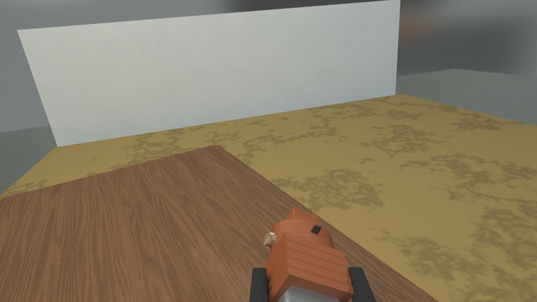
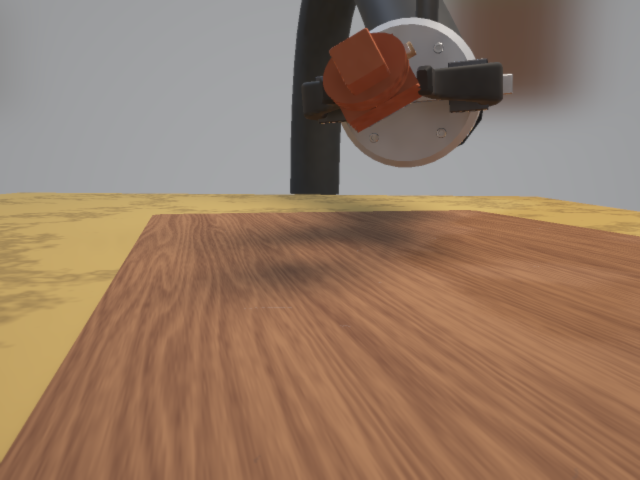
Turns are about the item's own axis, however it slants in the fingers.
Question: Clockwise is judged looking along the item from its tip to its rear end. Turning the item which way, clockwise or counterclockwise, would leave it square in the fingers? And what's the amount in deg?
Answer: 26 degrees clockwise
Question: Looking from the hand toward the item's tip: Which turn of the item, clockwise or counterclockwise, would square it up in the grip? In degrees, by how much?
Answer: 26 degrees counterclockwise
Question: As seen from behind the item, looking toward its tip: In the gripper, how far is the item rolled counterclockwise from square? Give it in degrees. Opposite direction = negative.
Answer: -26
